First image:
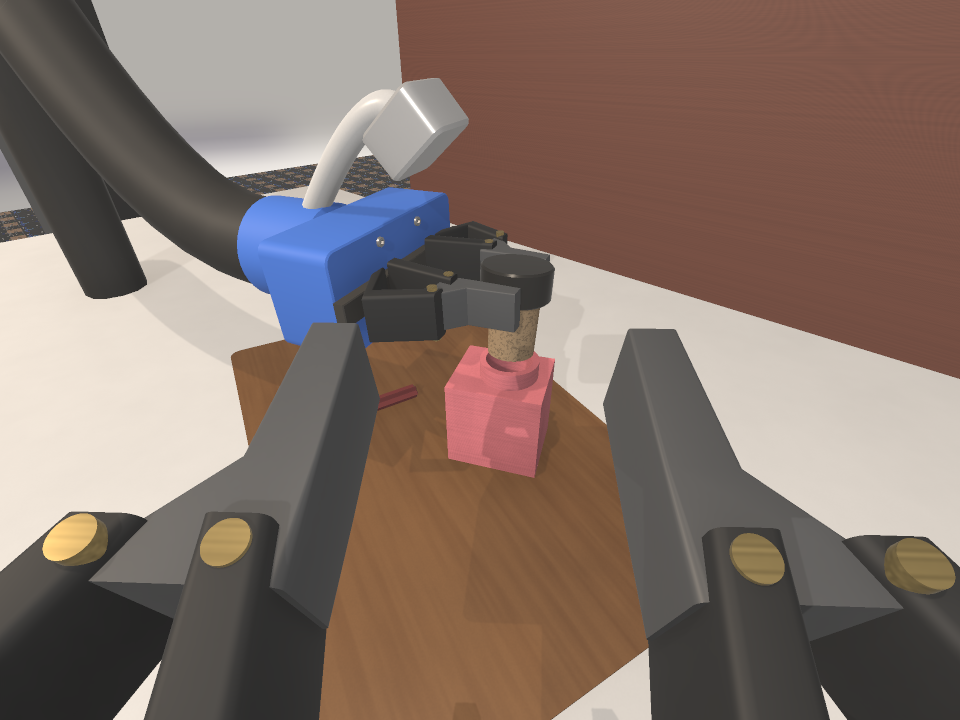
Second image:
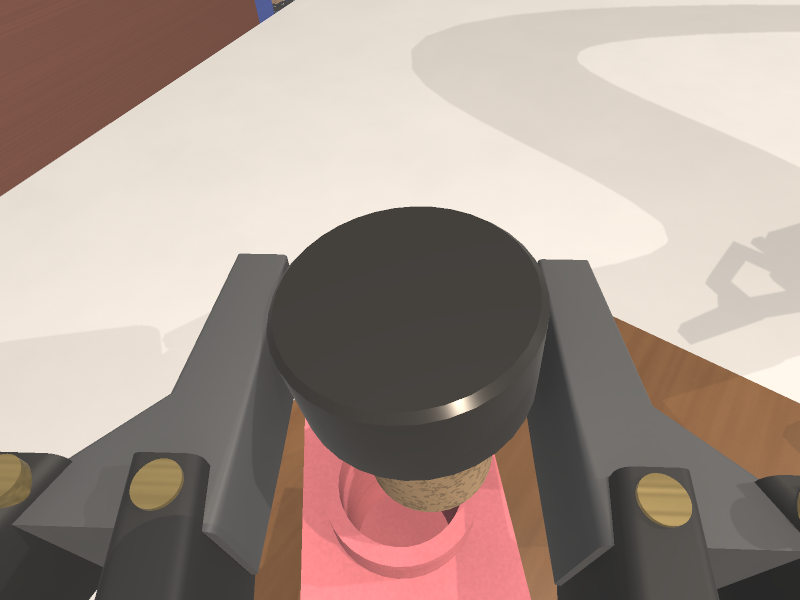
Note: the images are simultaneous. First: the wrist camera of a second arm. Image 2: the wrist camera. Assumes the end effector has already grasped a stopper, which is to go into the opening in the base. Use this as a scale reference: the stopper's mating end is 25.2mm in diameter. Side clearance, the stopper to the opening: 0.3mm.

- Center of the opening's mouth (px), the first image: [509, 358]
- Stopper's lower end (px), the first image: [510, 350]
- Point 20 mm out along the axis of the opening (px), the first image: [511, 326]
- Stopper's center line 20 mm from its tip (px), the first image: [513, 315]
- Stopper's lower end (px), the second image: [430, 448]
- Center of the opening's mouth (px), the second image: [400, 478]
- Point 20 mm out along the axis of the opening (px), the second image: [397, 435]
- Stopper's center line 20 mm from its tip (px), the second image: [421, 397]
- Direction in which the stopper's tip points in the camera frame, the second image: [0.12, 0.66, 0.74]
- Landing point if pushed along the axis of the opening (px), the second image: [429, 466]
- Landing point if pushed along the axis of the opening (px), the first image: [510, 365]

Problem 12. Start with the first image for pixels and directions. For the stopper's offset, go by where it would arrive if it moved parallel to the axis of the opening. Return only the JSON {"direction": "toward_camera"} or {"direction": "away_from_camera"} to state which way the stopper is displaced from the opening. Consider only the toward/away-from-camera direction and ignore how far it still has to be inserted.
{"direction": "toward_camera"}

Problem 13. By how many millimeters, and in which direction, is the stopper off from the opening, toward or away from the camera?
6.4 mm toward the camera

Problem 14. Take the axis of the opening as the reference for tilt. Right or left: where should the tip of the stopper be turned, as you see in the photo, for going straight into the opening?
right

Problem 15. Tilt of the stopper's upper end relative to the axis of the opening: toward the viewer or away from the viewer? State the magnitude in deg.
5.0° away

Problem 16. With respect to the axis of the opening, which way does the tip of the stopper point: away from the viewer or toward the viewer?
Toward
